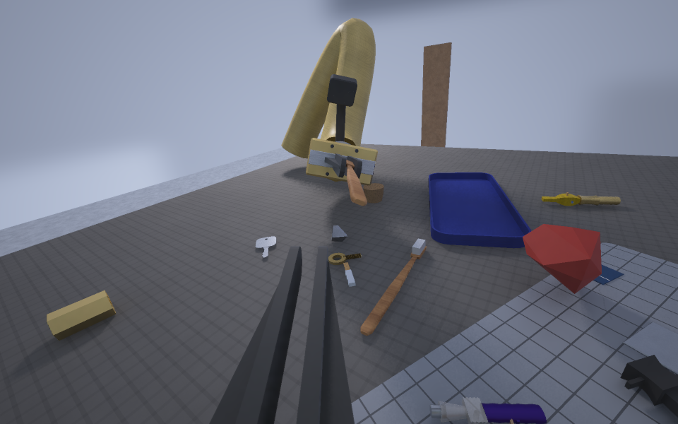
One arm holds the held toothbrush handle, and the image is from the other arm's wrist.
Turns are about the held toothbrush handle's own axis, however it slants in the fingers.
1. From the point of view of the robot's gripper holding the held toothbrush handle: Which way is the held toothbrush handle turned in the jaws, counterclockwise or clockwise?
counterclockwise
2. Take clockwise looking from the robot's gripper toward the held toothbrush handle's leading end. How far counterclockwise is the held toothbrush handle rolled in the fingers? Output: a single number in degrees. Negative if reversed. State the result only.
12
